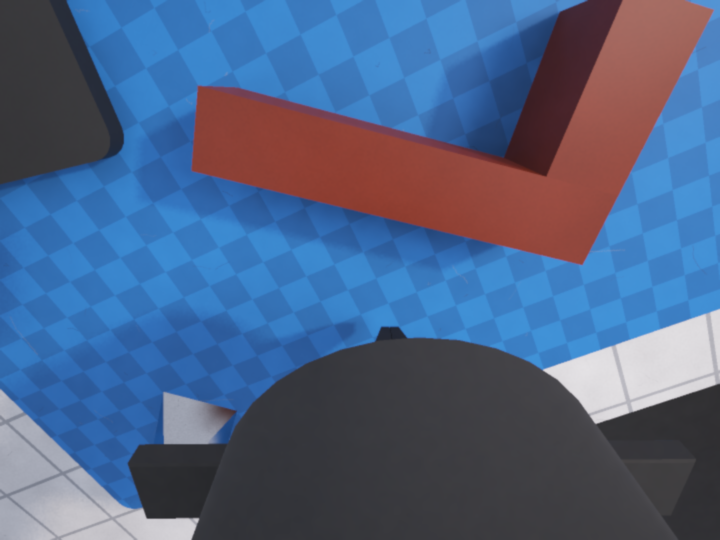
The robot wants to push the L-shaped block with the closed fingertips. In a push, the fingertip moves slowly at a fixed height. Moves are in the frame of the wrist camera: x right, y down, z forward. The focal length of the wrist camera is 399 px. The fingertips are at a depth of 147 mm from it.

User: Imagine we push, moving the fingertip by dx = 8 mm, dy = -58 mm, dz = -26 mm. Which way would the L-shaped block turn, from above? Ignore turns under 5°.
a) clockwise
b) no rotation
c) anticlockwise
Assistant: a

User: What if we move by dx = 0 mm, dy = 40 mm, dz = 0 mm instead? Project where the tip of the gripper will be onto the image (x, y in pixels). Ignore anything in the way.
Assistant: (389, 437)

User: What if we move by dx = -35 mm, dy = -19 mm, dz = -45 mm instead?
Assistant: (267, 282)

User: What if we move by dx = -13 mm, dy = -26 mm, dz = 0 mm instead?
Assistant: (353, 260)

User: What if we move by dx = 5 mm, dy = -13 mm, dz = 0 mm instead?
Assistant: (403, 295)

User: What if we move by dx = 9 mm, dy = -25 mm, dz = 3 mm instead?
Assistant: (413, 262)
